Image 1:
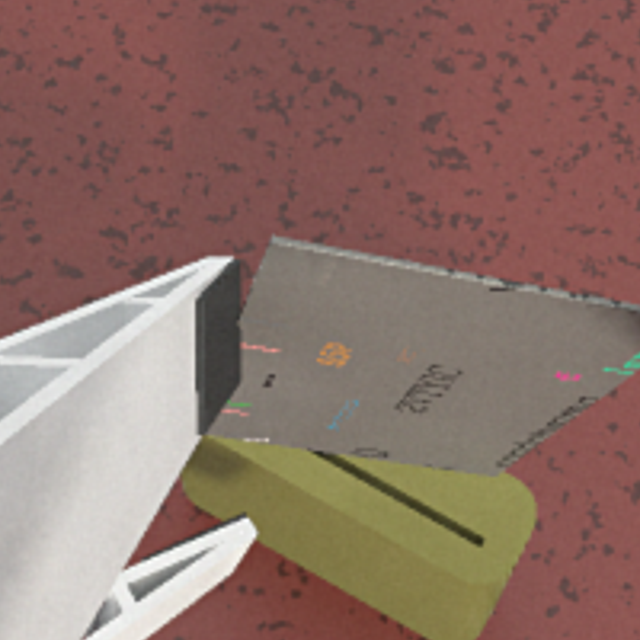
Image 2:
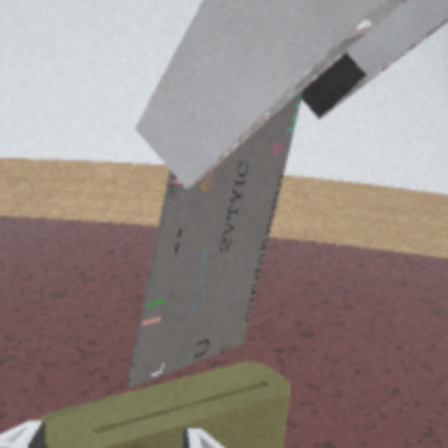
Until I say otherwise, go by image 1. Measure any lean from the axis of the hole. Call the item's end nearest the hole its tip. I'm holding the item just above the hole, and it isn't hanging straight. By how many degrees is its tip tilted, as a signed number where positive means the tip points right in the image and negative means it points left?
-11°
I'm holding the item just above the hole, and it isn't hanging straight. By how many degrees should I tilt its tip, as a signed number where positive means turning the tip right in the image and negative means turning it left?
11°
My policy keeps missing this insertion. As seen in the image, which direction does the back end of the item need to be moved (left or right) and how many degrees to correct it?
Left, 11 degrees
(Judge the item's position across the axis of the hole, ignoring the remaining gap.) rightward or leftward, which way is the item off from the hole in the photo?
leftward
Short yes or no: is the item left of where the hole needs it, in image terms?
Yes
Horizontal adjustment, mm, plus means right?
1.1 mm
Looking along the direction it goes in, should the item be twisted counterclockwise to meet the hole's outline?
No.
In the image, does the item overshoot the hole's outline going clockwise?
No.
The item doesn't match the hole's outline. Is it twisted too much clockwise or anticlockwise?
anticlockwise
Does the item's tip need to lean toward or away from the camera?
It needs to lean toward the camera.
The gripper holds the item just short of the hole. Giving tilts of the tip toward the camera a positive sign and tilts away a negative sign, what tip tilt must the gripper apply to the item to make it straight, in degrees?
+5°
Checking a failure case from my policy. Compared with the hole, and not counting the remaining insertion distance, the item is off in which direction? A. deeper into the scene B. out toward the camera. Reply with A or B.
B
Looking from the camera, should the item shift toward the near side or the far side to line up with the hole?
Far side
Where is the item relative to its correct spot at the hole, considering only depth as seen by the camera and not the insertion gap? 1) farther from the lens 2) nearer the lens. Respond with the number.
2
